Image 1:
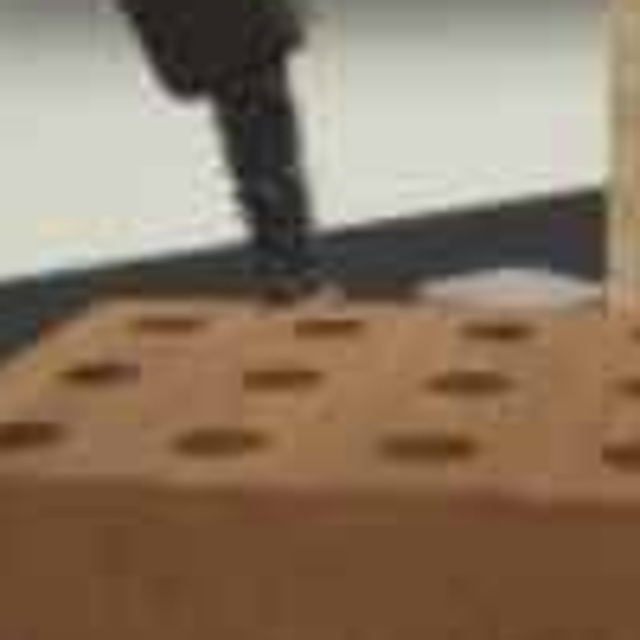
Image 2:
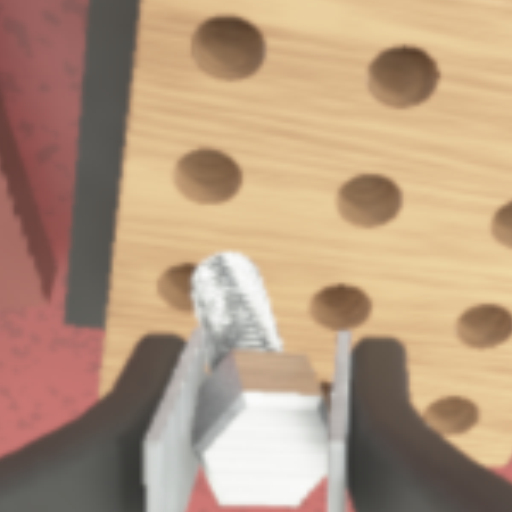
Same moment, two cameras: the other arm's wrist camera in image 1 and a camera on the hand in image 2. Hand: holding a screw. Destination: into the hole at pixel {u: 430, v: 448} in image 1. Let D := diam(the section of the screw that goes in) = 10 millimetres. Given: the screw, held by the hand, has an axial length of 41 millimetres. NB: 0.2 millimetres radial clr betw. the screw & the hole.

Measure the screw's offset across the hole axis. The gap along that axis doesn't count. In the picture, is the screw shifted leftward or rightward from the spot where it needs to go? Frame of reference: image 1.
It's shifted leftward.

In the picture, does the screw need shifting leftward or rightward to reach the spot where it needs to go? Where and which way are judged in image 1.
It needs shifting rightward.

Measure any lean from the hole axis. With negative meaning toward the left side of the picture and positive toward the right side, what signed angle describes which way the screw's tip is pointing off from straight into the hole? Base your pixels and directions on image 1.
+10.7°

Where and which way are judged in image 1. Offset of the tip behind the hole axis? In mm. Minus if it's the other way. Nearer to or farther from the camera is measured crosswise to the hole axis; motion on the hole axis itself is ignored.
7.4

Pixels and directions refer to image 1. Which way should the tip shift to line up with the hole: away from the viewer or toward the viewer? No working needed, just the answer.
Toward

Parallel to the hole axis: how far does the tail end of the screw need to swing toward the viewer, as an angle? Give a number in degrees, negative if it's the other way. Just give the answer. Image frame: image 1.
11.3
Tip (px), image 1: [298, 306]
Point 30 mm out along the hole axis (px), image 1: [423, 154]
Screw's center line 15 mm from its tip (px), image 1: [266, 164]
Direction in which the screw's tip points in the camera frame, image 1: [0.22, 0.97, 0.05]
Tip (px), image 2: [225, 280]
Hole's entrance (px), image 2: [189, 288]
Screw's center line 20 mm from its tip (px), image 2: [245, 355]
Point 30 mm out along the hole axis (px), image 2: [173, 430]
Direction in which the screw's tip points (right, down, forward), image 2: [-0.24, -0.45, 0.86]
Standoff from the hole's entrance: 13.5 mm
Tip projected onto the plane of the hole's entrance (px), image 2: [229, 222]
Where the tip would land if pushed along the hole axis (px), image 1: [304, 431]

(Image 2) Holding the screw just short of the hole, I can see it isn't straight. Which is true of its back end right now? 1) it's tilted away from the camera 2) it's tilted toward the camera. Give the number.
2
